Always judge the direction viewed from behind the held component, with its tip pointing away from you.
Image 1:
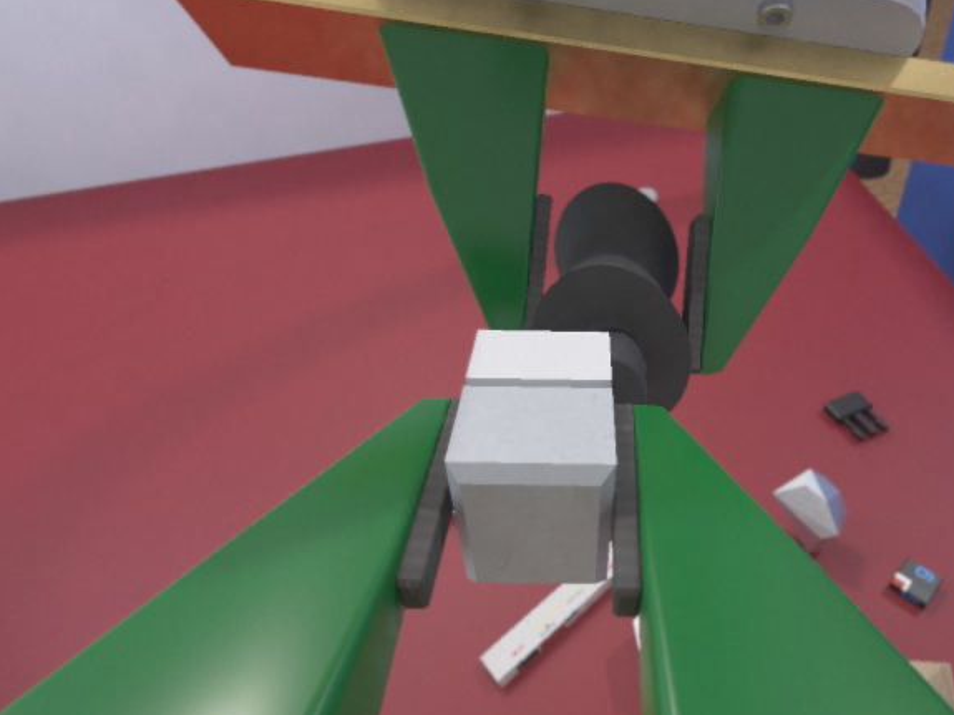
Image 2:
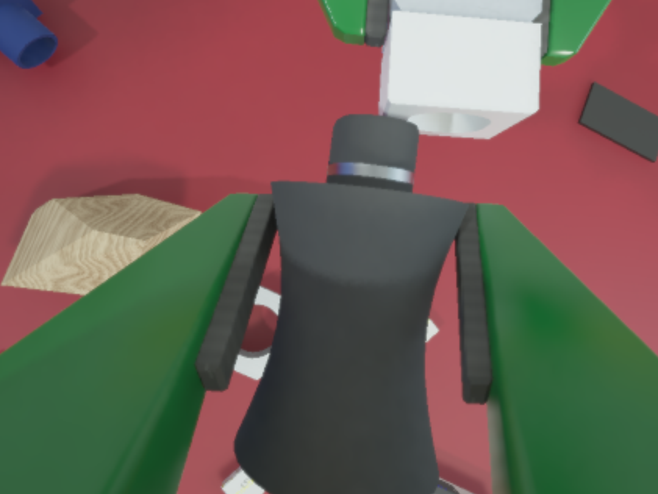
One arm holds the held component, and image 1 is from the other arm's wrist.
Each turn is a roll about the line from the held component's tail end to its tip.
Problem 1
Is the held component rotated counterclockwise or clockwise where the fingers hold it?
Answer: clockwise
